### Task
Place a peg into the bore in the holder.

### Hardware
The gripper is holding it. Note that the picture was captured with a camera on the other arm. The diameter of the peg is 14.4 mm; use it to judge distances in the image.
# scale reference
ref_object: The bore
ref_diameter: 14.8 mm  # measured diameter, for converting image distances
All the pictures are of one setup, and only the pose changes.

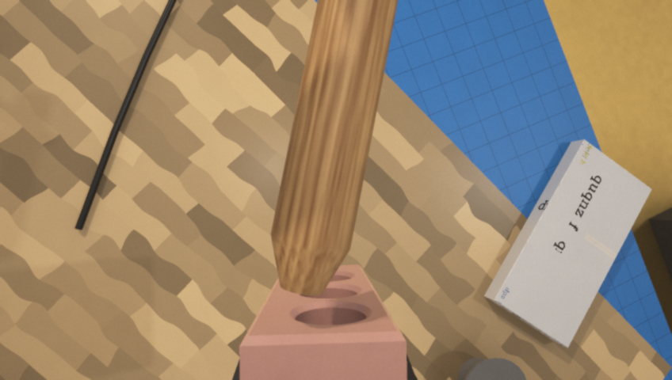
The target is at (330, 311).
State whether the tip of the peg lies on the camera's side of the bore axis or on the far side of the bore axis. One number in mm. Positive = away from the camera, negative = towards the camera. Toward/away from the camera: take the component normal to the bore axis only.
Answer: -12
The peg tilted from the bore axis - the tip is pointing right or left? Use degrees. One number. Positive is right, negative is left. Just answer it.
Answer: -12.0
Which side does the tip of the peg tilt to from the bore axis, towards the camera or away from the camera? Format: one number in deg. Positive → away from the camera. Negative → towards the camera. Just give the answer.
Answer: -0.3
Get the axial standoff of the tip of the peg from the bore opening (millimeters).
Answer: 7

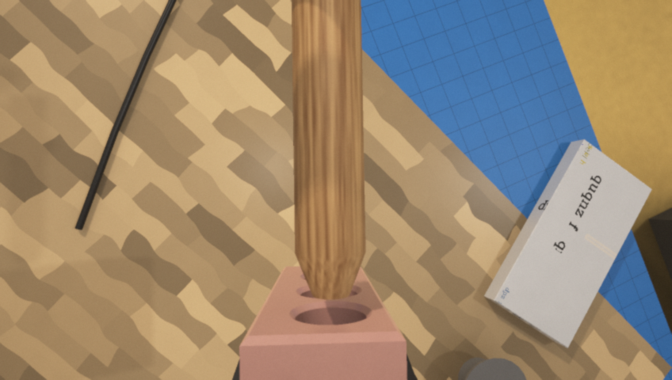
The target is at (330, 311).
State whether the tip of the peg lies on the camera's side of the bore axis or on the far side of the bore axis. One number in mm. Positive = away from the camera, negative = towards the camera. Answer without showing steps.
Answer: -2
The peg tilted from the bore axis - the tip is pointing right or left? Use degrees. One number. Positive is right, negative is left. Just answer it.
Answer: 0.0
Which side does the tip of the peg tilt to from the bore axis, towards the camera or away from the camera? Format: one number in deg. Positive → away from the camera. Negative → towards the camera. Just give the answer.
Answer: 0.0
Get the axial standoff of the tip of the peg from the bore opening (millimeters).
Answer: 4

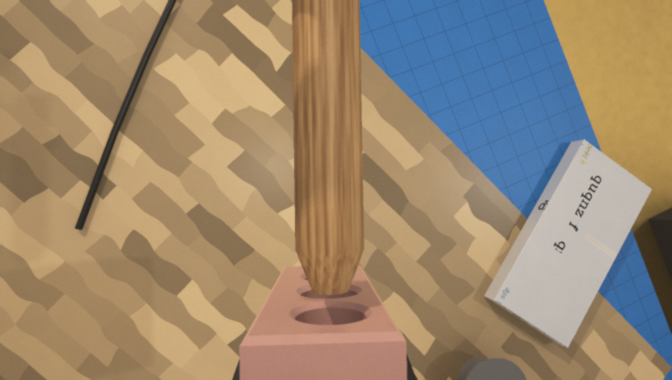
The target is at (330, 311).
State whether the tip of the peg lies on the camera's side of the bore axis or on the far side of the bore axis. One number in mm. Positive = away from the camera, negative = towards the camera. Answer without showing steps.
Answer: 0
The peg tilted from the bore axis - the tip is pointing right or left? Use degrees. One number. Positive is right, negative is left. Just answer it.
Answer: 0.0
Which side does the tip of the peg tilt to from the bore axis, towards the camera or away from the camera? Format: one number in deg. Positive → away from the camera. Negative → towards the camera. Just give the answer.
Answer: 0.0
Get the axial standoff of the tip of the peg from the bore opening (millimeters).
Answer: 4

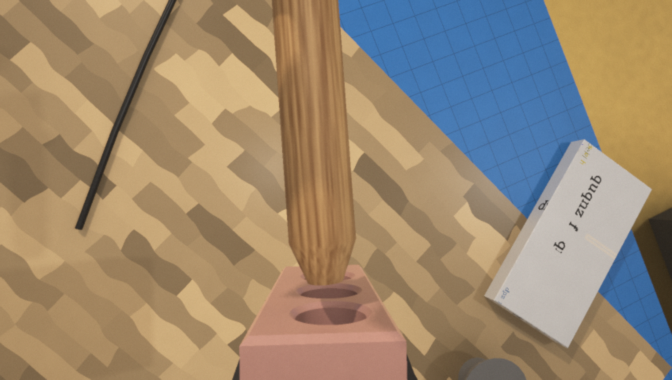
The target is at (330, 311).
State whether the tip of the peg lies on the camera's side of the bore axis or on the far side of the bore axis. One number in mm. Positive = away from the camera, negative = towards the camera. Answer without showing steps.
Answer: 2
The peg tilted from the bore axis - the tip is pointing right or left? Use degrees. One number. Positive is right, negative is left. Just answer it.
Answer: 3.3
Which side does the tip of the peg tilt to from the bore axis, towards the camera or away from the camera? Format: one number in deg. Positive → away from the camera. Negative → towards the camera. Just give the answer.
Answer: 0.1
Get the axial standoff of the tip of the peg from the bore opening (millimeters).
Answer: 6

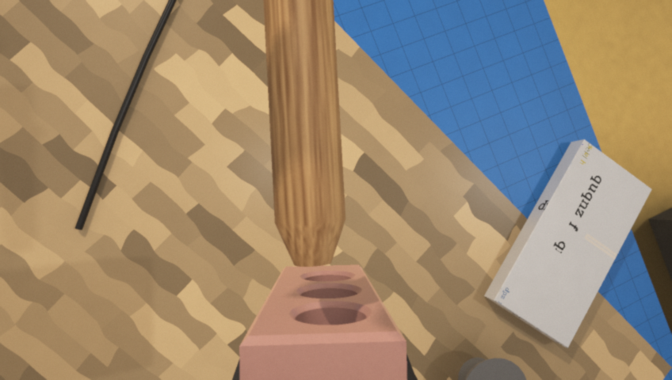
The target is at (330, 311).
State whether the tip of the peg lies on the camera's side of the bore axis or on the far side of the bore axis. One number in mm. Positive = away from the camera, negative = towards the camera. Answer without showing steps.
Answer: -2
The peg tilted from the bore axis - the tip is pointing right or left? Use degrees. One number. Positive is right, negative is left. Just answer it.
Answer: 2.3
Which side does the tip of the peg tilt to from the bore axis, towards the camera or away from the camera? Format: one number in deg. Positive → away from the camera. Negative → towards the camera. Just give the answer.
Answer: -0.1
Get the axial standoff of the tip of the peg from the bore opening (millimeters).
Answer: 10

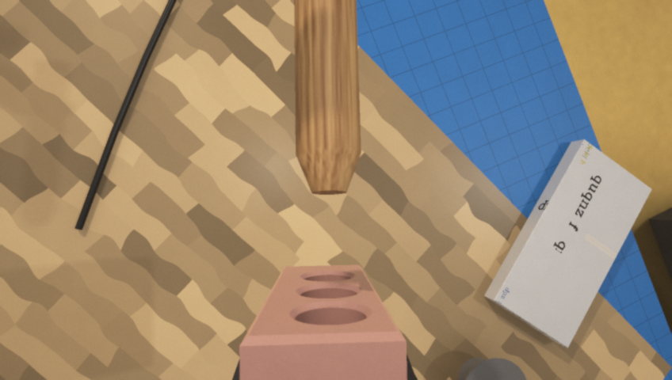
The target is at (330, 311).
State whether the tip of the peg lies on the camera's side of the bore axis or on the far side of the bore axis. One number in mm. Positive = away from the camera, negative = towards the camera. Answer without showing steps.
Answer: 3
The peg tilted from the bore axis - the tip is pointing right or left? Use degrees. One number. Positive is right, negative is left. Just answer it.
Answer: 0.3
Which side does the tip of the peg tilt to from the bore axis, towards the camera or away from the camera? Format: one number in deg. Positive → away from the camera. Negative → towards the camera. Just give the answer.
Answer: -5.7
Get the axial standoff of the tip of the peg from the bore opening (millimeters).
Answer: 25

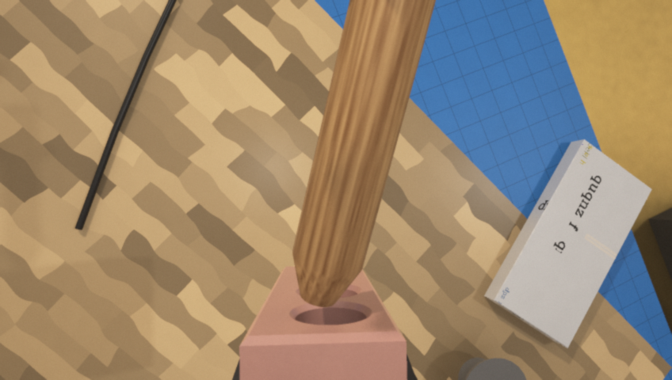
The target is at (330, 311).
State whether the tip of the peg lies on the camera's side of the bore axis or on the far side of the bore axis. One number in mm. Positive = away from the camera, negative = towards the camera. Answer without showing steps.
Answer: -1
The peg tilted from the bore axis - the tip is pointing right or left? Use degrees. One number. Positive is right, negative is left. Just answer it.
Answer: -13.9
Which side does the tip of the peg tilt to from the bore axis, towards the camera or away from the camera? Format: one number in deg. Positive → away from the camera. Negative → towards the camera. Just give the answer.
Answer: 14.8
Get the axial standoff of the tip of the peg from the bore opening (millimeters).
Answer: 3

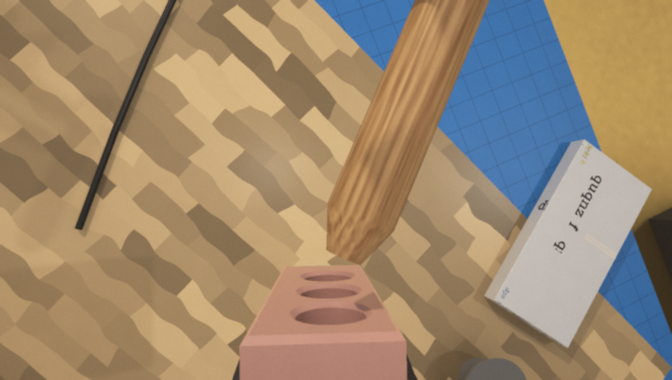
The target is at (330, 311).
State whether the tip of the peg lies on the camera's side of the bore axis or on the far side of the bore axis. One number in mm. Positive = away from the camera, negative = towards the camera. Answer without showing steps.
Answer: -4
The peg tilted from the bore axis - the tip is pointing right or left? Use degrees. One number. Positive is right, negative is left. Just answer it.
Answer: -24.1
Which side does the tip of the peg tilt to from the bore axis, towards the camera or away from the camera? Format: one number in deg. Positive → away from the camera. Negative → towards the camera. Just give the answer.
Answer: -2.6
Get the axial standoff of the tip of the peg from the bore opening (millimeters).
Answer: 12
